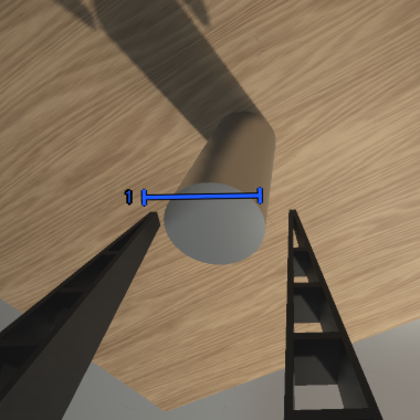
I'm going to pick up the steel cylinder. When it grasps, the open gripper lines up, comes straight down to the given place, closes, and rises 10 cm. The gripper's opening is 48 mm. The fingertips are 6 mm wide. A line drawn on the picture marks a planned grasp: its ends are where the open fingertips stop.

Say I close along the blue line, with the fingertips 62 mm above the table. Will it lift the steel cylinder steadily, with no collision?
No
